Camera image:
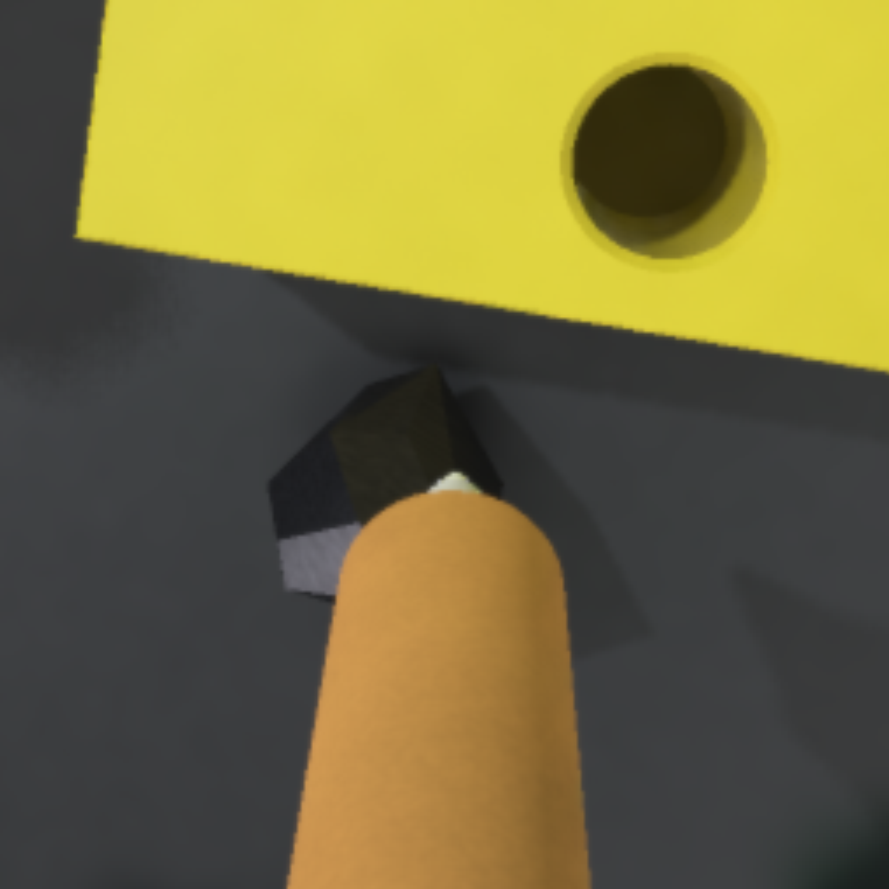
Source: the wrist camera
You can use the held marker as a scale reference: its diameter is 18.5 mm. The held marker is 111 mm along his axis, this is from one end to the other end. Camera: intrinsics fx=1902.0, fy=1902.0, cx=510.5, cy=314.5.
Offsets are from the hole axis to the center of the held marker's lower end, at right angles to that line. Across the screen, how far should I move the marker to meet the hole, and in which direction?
20.3 mm to the right
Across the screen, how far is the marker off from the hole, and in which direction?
20.3 mm to the left
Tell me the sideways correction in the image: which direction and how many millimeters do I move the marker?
Right, 20.3 mm
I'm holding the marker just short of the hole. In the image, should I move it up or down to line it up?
up
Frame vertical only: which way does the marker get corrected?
Toward the top
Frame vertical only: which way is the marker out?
Toward the bottom
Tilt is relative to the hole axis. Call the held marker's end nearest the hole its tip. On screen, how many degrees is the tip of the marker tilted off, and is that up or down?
9.2°, up
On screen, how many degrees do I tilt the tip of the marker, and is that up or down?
9.2°, down
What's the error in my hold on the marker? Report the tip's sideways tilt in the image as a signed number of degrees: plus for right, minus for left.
-1.7°
